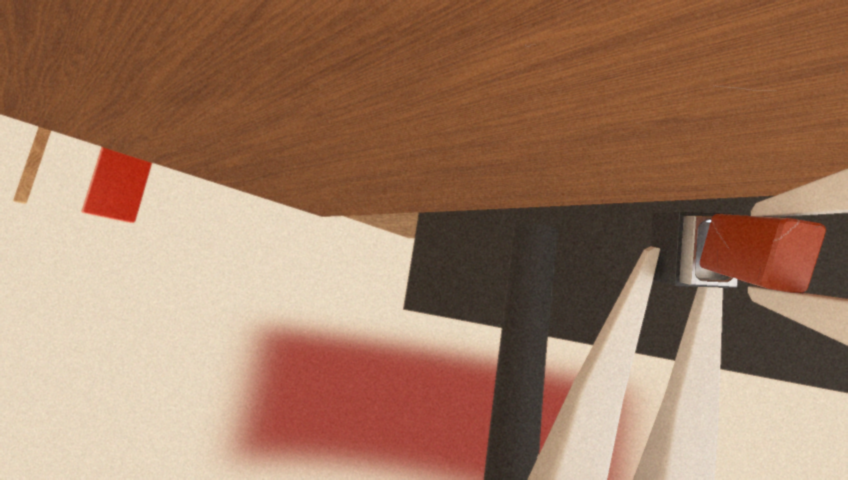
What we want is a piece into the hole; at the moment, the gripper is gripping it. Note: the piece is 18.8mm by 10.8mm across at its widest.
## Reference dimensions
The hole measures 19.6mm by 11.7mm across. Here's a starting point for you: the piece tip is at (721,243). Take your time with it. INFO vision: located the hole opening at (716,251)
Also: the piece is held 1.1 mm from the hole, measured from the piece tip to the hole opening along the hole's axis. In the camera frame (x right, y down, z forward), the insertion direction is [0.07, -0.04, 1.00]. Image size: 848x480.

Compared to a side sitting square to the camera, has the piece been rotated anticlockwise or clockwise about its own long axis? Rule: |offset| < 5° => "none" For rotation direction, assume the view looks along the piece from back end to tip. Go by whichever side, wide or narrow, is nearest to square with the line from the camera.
none

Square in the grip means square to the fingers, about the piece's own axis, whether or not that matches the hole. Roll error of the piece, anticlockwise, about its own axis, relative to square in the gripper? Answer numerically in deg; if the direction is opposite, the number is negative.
-9

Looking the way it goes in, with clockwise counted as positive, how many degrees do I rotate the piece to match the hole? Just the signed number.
-8

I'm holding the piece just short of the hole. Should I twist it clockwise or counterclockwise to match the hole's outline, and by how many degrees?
Counterclockwise, 8 degrees.

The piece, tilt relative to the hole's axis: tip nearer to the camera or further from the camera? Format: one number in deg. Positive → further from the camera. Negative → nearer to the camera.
4

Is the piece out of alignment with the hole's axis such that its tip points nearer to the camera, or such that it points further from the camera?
further

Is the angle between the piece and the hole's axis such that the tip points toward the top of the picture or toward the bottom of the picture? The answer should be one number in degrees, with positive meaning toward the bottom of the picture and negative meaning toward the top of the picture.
-4

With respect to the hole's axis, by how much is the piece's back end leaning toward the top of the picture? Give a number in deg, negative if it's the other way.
-4

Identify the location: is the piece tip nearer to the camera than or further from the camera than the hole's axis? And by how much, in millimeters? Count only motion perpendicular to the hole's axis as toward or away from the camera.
1 mm further

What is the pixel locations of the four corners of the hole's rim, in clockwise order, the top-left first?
(700,221), (736,223), (732,280), (696,279)

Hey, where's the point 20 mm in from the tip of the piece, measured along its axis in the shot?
(765,251)

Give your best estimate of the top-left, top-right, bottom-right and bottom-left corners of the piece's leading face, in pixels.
(713,215), (743,220), (729,271), (699,265)

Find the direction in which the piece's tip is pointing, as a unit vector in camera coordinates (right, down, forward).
[0.15, -0.11, 0.98]

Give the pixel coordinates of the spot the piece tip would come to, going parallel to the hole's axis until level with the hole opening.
(719,243)

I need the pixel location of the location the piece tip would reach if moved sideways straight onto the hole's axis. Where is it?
(718,251)

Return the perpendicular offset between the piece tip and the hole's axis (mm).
3
